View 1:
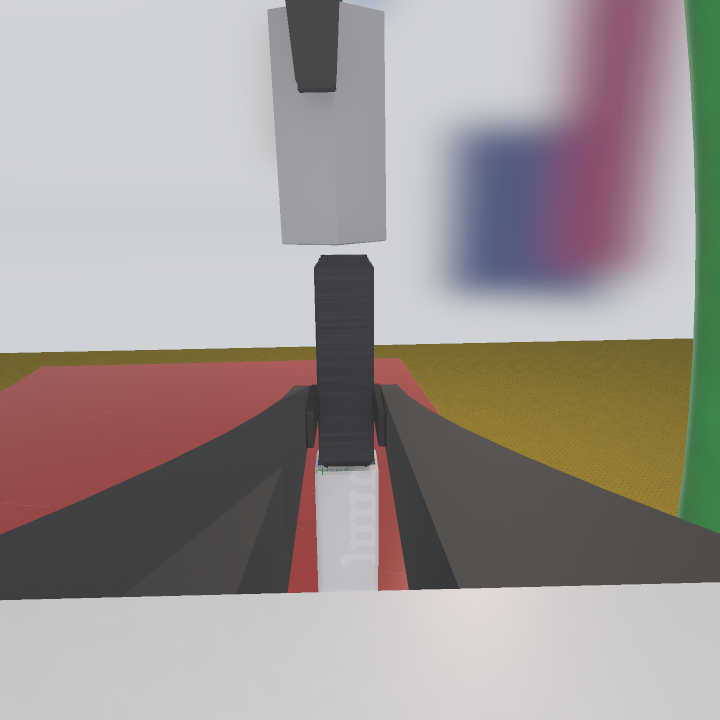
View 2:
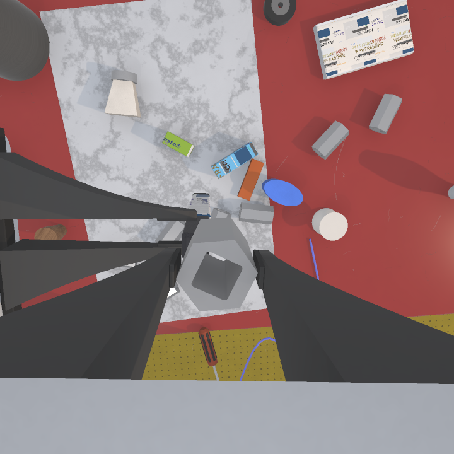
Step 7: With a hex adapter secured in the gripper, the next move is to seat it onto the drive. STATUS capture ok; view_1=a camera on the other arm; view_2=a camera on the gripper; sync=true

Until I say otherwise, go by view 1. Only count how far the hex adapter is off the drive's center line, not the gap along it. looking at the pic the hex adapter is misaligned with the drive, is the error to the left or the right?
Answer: to the left
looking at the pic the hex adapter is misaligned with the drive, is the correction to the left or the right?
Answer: to the right
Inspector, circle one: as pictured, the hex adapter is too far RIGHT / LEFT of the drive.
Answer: Left
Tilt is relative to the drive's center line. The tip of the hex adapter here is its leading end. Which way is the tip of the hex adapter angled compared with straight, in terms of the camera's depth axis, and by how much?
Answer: Away from the camera, 2°
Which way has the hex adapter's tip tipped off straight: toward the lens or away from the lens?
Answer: Away from the lens, by 2°.
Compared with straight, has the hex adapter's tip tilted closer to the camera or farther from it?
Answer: Farther from the camera.
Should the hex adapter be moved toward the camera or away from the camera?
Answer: toward the camera
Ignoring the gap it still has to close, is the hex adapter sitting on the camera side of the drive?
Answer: No
